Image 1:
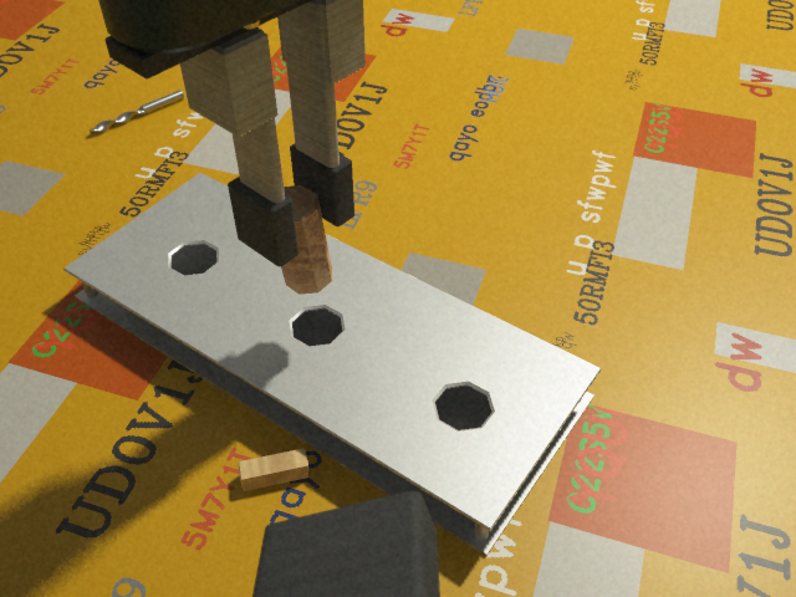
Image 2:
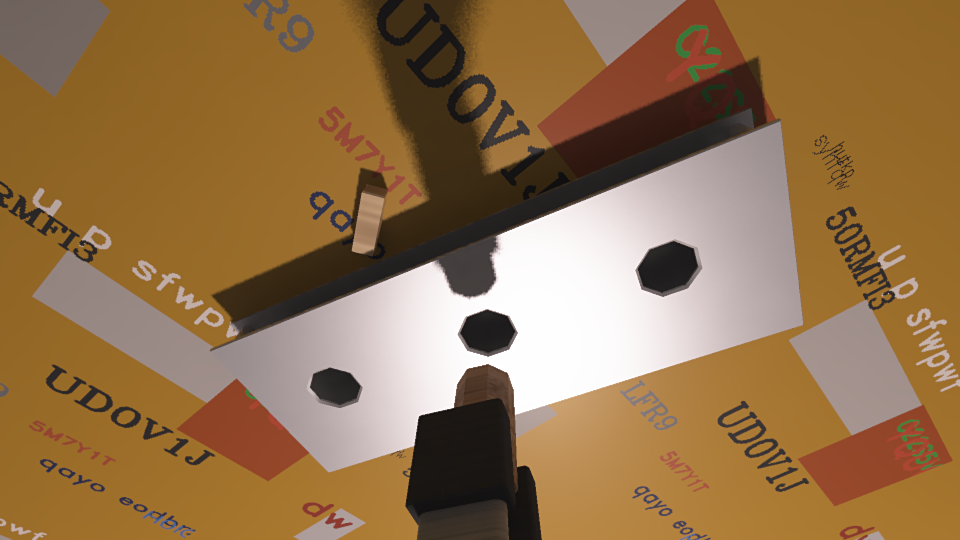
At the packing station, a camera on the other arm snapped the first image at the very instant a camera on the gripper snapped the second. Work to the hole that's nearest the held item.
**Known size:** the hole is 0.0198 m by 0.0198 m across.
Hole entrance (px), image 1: [317, 325]
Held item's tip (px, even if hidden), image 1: [309, 277]
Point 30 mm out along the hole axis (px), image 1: [311, 271]
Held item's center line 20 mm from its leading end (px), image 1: [300, 240]
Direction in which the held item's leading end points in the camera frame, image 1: [0.07, 0.63, 0.78]
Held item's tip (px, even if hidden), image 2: [485, 385]
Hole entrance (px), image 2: [487, 333]
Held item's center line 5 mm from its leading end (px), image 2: [485, 396]
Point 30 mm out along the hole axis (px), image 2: [489, 391]
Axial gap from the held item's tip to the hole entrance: 28.9 mm
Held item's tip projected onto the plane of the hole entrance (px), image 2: [484, 330]
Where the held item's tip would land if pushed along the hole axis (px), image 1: [315, 328]

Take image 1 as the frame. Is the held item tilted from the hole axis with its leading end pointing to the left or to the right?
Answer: Right

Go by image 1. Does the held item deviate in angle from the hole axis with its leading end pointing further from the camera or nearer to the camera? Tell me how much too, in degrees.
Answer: 4° further

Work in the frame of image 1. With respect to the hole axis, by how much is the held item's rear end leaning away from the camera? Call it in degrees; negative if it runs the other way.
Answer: -4

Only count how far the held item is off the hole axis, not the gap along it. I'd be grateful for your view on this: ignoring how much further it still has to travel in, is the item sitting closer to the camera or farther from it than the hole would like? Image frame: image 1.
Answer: closer

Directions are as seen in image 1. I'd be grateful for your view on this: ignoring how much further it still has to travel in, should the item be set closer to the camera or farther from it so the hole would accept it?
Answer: farther

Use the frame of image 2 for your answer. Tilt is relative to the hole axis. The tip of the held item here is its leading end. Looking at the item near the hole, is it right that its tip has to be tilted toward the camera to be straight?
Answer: Yes

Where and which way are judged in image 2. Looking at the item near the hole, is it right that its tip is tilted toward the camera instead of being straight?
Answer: No

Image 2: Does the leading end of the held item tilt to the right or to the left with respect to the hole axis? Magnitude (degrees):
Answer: 2° right
